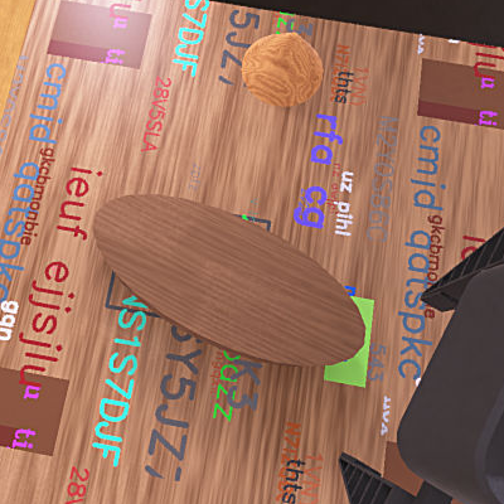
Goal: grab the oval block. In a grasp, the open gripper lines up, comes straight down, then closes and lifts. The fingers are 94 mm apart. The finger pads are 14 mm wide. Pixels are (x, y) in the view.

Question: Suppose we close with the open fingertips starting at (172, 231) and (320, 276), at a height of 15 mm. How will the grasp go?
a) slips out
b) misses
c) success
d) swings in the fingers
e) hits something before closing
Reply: e
